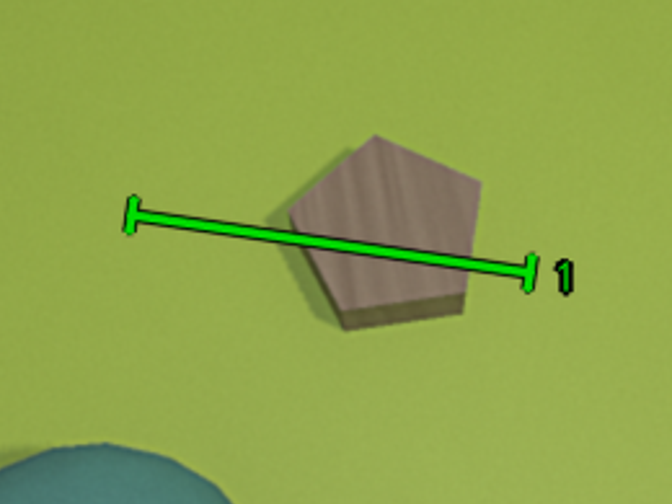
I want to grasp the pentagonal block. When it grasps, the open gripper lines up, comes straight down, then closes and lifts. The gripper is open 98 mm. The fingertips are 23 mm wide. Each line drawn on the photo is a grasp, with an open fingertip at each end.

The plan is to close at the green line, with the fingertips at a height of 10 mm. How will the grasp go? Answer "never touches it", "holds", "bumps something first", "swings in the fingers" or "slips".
holds
